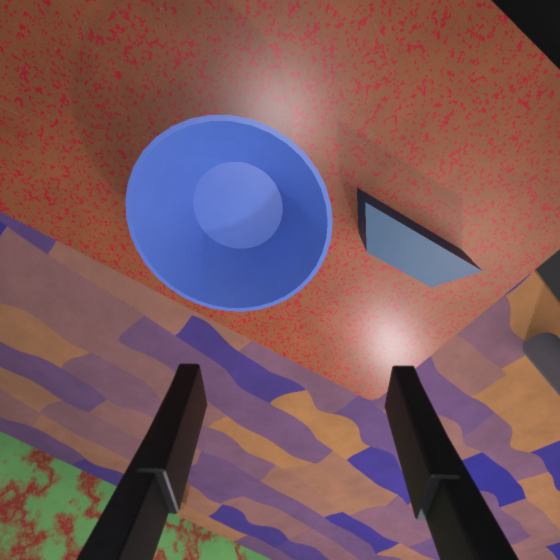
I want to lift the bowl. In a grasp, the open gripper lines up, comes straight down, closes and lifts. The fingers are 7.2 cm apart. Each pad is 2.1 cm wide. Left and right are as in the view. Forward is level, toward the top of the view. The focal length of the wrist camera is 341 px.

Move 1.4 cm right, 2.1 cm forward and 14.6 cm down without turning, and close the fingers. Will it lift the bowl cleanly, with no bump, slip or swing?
No

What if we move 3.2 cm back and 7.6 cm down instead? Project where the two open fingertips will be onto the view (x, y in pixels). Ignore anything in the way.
(237, 327) and (350, 327)

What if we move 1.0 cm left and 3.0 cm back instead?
(190, 431) and (354, 434)

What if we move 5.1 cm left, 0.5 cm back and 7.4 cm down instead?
(147, 291) and (268, 291)

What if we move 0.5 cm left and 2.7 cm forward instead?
(180, 330) and (385, 331)

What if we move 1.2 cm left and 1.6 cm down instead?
(185, 356) and (351, 357)

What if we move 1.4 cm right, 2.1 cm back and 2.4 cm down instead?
(247, 378) and (397, 379)

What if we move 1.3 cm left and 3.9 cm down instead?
(196, 322) and (342, 323)

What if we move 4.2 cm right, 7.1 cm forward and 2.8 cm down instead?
(316, 187) and (524, 184)
